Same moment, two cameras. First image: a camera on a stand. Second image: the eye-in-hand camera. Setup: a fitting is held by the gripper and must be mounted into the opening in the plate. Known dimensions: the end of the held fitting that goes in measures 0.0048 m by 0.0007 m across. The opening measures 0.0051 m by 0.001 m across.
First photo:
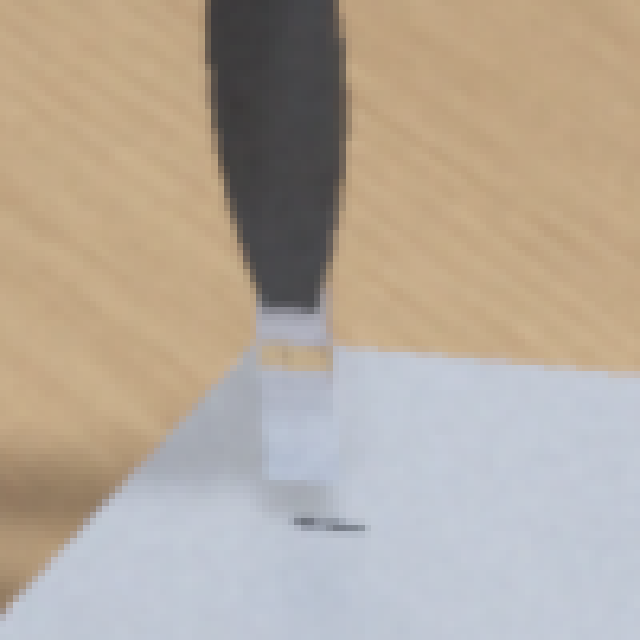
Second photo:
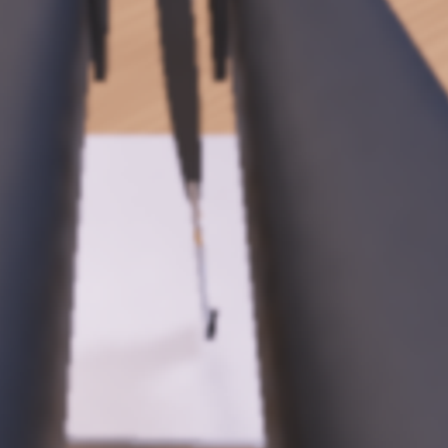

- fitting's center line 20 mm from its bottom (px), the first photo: (285, 198)
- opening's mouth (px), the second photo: (211, 325)
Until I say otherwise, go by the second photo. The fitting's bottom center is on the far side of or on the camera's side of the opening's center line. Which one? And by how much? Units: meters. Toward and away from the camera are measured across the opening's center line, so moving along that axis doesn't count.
0.0017 m to the camera's side
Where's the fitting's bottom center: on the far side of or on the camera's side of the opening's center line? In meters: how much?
0.0017 m to the camera's side
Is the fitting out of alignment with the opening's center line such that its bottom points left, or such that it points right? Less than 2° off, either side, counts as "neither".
right
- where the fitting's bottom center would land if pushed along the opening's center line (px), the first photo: (307, 520)
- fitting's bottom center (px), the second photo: (205, 307)
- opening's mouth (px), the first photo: (329, 525)
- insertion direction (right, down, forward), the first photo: [0.01, 0.95, 0.30]
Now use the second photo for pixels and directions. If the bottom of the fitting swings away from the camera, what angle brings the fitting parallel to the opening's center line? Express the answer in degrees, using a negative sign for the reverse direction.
-1
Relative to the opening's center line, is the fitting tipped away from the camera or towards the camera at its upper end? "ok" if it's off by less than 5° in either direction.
ok
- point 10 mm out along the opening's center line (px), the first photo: (319, 389)
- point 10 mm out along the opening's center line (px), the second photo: (207, 230)
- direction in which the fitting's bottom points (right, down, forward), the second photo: [0.10, 0.93, 0.36]
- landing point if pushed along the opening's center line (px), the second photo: (206, 336)
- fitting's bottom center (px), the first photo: (304, 479)
